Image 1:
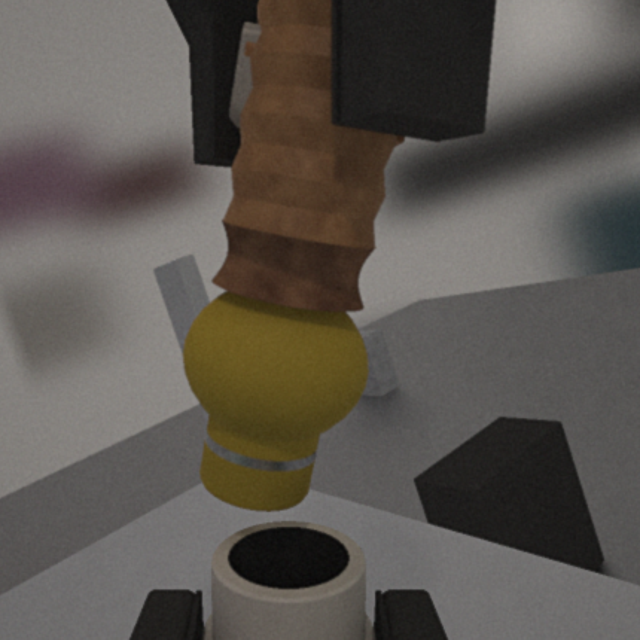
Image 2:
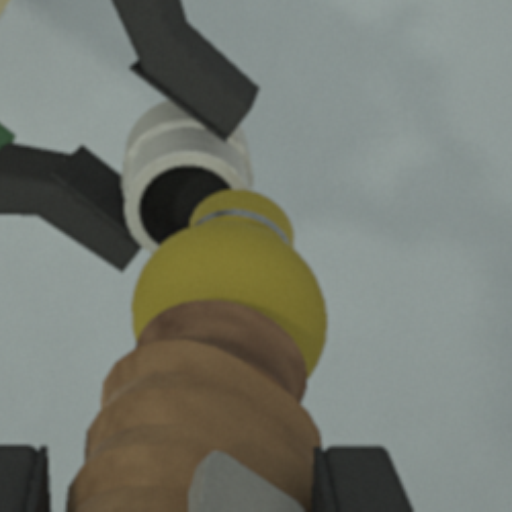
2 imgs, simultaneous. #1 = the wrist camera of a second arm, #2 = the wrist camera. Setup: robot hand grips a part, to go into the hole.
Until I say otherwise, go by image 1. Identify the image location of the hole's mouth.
(288, 554)

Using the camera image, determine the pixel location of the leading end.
(253, 482)

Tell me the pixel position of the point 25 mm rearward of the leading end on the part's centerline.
(280, 336)

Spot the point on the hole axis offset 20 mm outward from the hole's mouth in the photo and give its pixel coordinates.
(288, 425)

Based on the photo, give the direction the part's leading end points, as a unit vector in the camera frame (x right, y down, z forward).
[-0.18, 0.98, 0.13]

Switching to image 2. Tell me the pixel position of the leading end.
(241, 231)

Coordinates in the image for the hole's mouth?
(188, 210)

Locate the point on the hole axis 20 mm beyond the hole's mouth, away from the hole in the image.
(189, 271)

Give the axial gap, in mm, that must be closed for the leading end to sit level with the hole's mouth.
8.3 mm

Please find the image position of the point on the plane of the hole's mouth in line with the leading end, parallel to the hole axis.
(238, 208)

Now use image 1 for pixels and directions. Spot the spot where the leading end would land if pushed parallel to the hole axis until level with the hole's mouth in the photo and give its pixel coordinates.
(254, 531)

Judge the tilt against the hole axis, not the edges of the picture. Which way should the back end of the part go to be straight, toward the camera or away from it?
Away from the camera, by 5.2°.

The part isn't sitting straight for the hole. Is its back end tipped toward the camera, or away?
Toward

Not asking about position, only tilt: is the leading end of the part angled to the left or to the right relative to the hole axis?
Left

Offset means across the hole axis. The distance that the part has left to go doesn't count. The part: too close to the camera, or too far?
Too far

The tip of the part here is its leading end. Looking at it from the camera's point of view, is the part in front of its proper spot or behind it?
behind

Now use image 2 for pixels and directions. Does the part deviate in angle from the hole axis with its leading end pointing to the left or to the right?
Right

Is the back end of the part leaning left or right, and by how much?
Left, 10.2°
